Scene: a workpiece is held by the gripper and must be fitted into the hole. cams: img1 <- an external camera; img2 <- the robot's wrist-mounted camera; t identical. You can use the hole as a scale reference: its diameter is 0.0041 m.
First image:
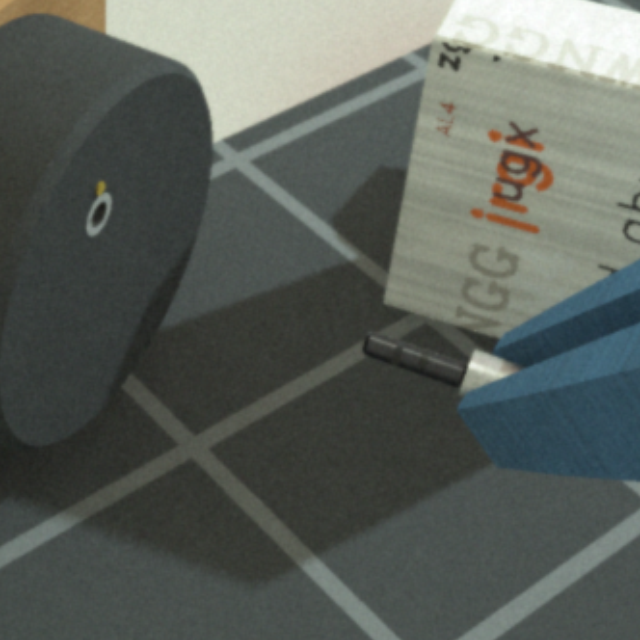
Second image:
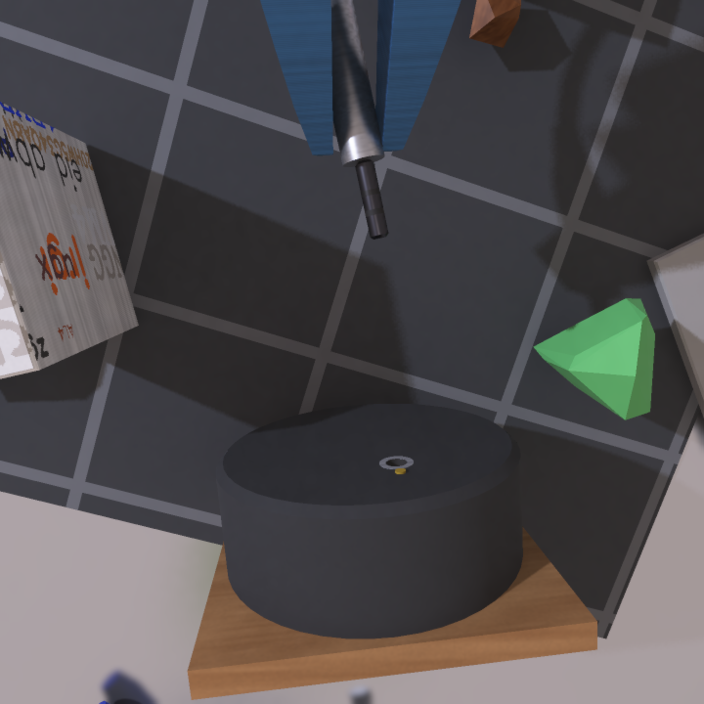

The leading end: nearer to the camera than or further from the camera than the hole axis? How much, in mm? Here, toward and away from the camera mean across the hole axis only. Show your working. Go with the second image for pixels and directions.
The second image: leading end at (379, 238), hole at (396, 462)
The first image: leading end at (365, 341), hole at (98, 214)
Let g be the gap along the axis, d the offset away from the second image's camera, and s the offset to the right in the second image
s ≈ -0.4 mm
In the second image it looks 40.6 mm out along the axis: 0.93 g + 0.37 d = 40.6
In the first image it looks 1.8 mm across the axis (down is positive): 0.79 d + 0.62 s = 1.8
Solving: g = 42.6 mm, d = 2.6 mm
Answer: further, 2.6 mm
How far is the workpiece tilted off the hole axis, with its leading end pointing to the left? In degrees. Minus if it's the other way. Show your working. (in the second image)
Leading end at (379, 238)
30 mm back along its center line: (344, 70)
If it were straight, that would be at (368, 64)
The difference has a component of 24.8 px to the left
At about 5.68 px/mm, that's 24.8 / 5.68 = 4.4 mm
Its back end leans asin(4.4 / 30) = 8° that way, so its leading end points to the right
Answer: -8
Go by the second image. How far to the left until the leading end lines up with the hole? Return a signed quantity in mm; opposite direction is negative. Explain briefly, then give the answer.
Leading end at (379, 238), hole at (396, 462)
Gap along the axis ≈ 42.6 mm
Pushed straight in, it lands at (393, 457)
Its miss has a component of 2.2 px to the left
Scale that way ≈ 5.14 px/mm
Offset = 2.2 / 5.14 = 0.4 mm
Answer: -0.4
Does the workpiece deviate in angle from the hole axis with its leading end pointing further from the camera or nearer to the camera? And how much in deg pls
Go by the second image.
nearer, 2 degrees
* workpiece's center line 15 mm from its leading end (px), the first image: (472, 379)
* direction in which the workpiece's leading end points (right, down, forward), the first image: [-0.92, -0.33, 0.24]
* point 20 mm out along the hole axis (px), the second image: (390, 361)
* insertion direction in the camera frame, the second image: [0.07, 0.98, 0.17]
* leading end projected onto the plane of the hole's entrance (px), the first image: (99, 227)
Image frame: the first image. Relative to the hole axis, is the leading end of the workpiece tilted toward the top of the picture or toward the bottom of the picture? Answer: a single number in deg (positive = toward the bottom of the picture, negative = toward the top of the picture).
4
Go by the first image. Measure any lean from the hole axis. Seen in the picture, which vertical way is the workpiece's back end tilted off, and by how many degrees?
Up, 4°
